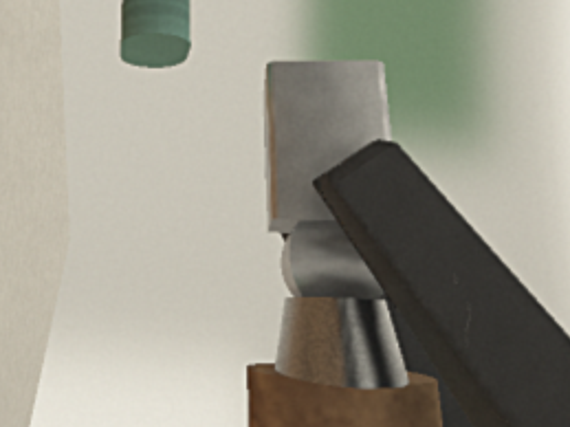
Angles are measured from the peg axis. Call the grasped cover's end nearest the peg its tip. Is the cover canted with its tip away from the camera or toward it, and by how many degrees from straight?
Tip toward the camera, 2°
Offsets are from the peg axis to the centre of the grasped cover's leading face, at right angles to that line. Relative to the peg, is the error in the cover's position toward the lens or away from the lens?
Away from the lens
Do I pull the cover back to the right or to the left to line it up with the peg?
left
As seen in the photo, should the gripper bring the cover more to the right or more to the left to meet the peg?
It should bring it more to the left.
